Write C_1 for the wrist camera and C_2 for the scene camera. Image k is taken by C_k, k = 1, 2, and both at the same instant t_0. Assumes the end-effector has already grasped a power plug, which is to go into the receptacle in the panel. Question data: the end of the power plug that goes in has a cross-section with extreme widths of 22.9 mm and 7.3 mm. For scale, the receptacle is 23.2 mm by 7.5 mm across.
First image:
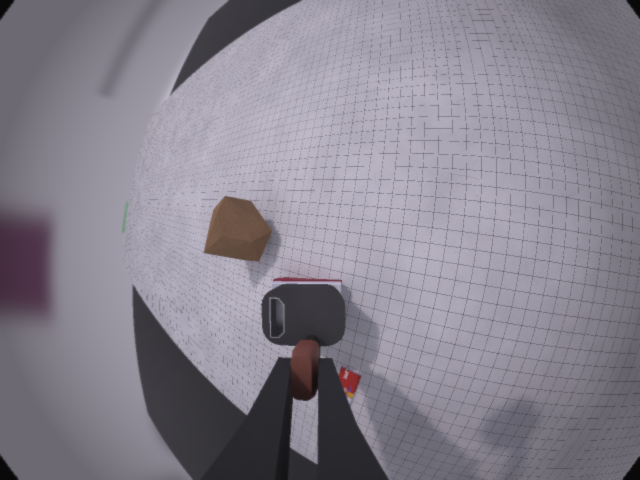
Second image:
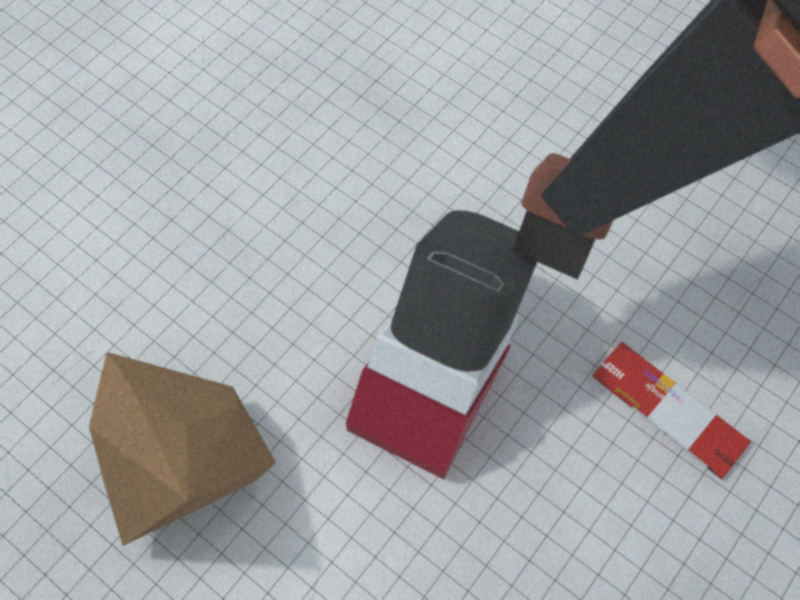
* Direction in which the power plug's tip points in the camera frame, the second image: [-0.20, 0.74, 0.65]
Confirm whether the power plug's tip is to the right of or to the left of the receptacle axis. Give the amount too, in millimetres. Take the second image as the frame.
Right, 22.5 mm
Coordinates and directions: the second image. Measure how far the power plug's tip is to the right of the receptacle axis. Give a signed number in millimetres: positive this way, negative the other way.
22.5
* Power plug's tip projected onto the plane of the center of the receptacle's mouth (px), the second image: [544, 268]
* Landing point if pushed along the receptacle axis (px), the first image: [314, 351]
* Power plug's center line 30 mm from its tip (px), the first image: [303, 375]
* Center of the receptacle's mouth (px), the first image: [277, 318]
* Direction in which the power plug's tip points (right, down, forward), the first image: [0.15, 0.11, 0.98]
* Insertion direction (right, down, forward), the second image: [-0.26, 0.80, 0.53]
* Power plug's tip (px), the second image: [547, 260]
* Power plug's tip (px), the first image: [314, 353]
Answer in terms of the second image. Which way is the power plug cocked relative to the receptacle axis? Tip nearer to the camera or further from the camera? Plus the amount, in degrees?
Further, 8°
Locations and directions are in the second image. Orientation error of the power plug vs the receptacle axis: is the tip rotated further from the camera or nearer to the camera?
Further
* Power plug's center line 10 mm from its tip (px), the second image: [557, 235]
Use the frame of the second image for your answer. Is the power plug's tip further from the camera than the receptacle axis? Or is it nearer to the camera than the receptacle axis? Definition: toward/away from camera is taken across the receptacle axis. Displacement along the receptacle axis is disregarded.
Further
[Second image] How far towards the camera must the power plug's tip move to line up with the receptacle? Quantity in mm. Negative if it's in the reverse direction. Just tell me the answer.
19.2
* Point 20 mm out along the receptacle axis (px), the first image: [270, 327]
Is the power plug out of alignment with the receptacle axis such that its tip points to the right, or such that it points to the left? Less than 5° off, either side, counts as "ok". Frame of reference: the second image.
ok
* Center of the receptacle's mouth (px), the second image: [467, 269]
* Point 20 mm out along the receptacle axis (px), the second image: [487, 214]
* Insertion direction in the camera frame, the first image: [0.00, 0.10, 0.99]
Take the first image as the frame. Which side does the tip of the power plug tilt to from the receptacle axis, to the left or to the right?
Right
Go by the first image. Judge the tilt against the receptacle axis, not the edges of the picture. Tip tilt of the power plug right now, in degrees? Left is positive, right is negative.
-8°
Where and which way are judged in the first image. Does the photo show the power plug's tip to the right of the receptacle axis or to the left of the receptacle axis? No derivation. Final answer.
Right
